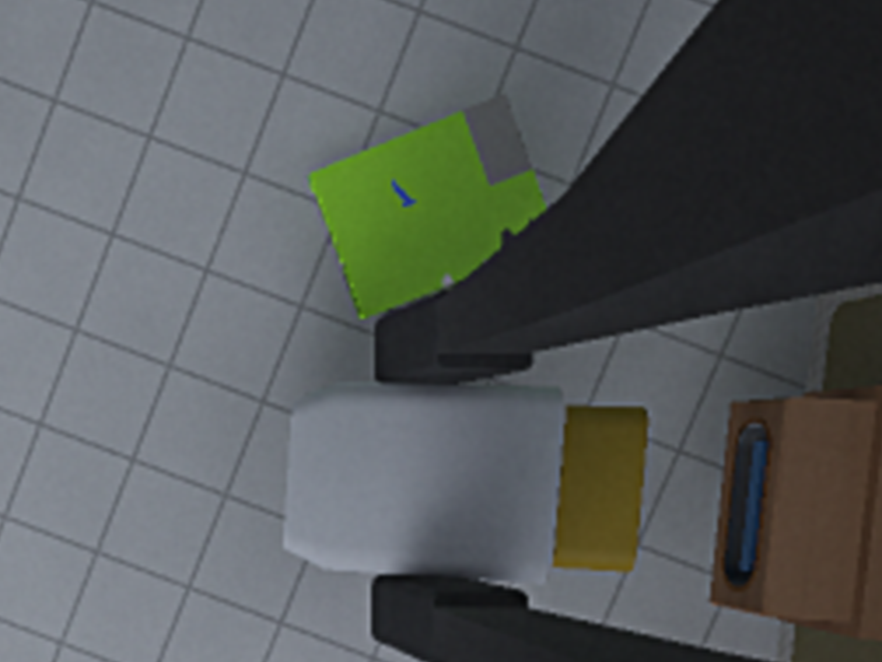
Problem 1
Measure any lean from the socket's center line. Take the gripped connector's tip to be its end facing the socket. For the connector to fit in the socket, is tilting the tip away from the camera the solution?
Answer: Yes

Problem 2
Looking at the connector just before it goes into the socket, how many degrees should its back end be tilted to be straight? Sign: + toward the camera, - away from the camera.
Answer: +16°

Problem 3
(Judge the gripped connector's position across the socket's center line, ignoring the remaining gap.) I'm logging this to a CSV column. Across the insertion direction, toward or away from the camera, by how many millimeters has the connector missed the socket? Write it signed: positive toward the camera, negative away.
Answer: 3.4

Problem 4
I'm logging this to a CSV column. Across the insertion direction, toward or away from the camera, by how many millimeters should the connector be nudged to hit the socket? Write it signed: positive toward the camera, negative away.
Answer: -3.4

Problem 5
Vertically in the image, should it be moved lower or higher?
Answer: Lower

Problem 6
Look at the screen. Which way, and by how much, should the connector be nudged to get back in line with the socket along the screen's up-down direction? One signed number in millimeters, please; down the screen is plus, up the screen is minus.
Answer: +1.3 mm
